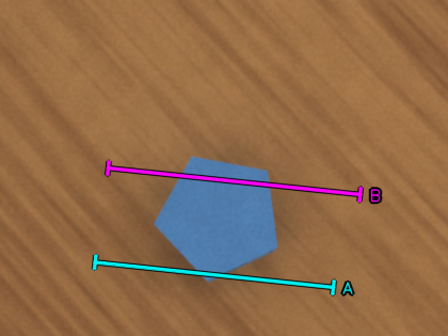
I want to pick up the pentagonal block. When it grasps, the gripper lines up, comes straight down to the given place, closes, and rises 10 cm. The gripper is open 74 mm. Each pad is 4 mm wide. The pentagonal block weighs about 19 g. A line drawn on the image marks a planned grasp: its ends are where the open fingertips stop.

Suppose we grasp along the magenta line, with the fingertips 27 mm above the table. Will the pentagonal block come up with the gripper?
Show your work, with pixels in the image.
Open fingertips: (108, 168) and (360, 194)
Way in: clear.
Between the pads: nothing. They close 4 mm short of it.
Answer: No.
